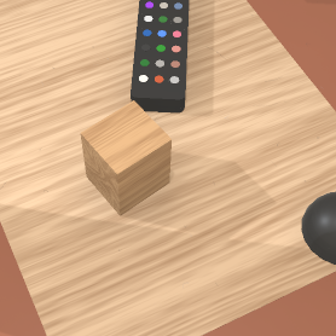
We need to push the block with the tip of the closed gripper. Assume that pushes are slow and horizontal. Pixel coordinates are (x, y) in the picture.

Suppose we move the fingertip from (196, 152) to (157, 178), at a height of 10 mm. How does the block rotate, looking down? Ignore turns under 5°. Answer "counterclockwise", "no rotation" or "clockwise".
clockwise
